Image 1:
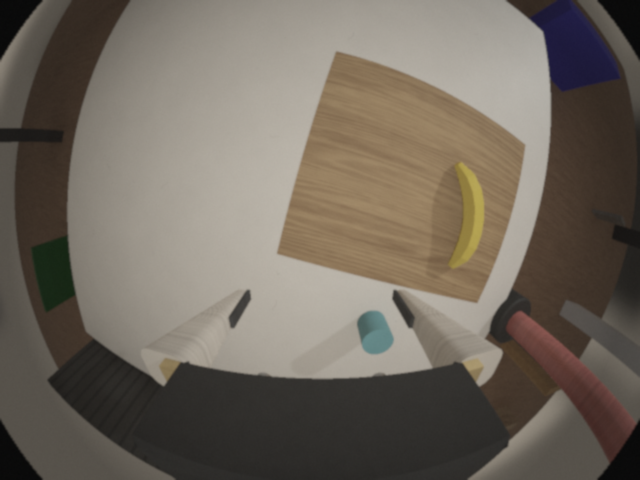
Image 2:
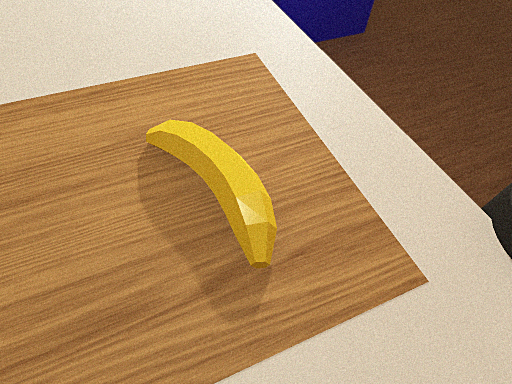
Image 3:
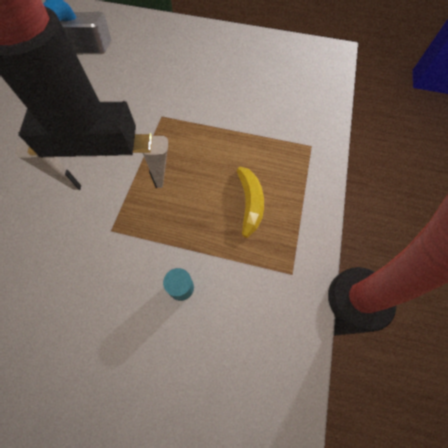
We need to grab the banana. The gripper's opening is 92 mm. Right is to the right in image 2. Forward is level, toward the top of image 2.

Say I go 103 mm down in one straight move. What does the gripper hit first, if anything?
Nothing
